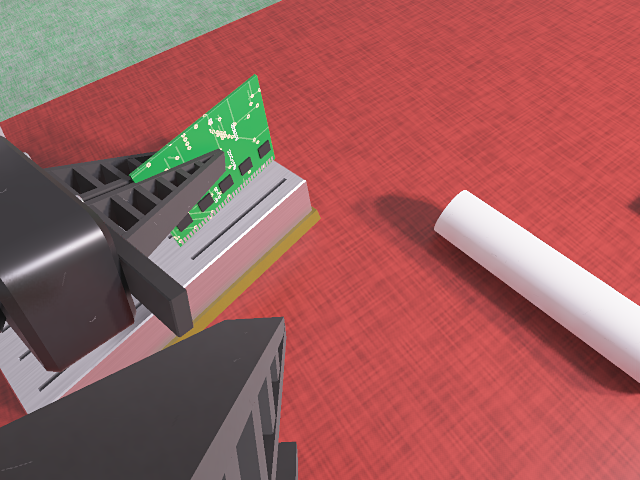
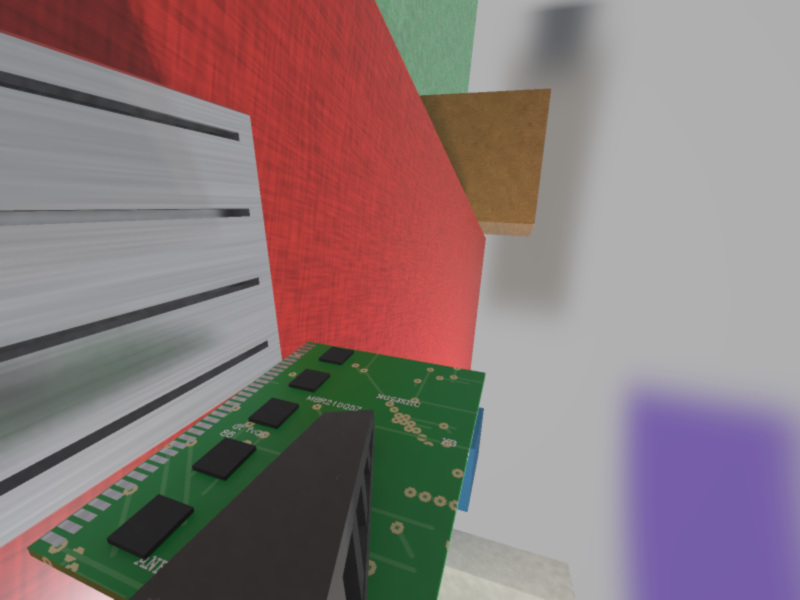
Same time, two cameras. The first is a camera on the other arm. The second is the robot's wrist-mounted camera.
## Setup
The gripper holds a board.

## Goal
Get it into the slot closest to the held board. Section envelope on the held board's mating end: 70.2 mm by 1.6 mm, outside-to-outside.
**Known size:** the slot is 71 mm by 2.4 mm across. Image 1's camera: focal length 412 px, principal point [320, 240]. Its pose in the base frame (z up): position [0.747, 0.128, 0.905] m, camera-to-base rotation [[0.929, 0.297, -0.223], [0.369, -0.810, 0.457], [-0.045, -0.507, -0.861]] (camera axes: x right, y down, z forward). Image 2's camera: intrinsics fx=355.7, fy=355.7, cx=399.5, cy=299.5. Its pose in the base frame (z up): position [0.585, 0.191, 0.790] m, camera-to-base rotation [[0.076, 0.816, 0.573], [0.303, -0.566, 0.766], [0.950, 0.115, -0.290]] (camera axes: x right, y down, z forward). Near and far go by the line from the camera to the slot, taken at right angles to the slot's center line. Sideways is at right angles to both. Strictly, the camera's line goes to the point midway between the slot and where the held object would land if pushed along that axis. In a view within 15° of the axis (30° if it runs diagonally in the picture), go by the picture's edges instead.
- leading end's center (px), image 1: [229, 199]
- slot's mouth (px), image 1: [241, 216]
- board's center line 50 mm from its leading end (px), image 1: [201, 130]
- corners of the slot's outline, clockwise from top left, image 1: [191, 257], [283, 178], [286, 180], [193, 259]
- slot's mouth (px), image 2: [174, 394]
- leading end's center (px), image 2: [222, 406]
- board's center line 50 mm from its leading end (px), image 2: [437, 463]
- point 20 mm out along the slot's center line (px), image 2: [239, 404]
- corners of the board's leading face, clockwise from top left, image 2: [38, 537], [305, 343], [305, 347], [41, 546]
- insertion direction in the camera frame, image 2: [-0.95, -0.04, 0.31]
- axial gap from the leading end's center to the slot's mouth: 16.9 mm
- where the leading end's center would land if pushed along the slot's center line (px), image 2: [167, 397]
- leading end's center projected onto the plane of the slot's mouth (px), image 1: [238, 218]

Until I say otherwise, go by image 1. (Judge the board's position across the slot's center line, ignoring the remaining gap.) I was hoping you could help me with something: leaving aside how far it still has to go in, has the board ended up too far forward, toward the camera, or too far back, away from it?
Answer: forward

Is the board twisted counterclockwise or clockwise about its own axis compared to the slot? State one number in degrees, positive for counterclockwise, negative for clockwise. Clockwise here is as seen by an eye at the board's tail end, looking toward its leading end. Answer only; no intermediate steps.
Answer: 4

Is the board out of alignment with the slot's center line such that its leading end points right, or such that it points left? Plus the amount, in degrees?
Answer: left, 1°

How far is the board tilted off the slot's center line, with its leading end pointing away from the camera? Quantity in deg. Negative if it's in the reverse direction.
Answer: 5

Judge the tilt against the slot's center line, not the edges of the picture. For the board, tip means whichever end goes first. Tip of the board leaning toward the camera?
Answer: No

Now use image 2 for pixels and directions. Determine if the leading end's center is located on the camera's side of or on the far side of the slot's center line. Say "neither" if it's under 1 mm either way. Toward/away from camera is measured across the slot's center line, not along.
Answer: camera's side

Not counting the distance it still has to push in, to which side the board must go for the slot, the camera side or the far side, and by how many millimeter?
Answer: To the far side, 1.6 mm.
